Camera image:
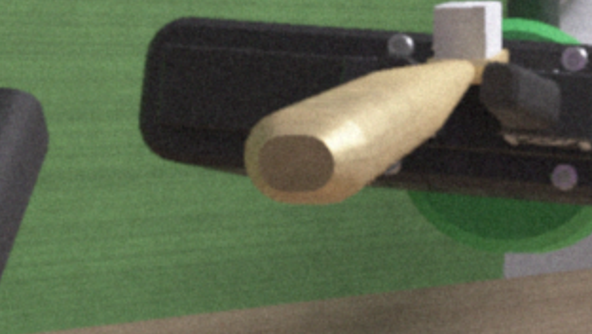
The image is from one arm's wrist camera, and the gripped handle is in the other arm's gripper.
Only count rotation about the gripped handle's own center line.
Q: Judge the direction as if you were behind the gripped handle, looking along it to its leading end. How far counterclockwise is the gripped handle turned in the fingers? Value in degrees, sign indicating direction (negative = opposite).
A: -5
